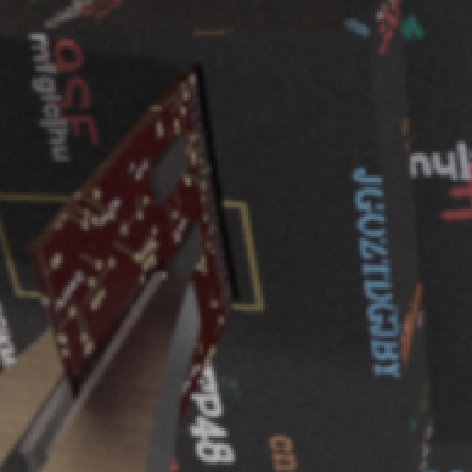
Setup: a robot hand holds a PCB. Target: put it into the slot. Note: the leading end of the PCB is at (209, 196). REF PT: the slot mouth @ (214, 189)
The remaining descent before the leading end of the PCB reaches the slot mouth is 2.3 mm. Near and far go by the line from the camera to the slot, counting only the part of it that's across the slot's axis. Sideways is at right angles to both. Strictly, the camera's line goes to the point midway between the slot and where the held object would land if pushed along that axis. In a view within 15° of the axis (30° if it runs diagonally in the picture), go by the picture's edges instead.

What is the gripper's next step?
It's lined up and straight, so guide it straight in.
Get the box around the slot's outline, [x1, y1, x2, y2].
[188, 63, 241, 301]
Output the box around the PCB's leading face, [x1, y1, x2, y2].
[184, 72, 233, 306]
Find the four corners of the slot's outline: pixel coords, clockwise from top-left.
(188, 63), (203, 63), (241, 301), (228, 301)
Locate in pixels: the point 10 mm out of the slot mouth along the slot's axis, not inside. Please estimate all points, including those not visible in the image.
(194, 221)
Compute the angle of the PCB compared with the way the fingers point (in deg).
0°
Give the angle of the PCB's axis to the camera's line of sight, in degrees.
34°
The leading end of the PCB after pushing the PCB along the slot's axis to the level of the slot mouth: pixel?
(213, 189)
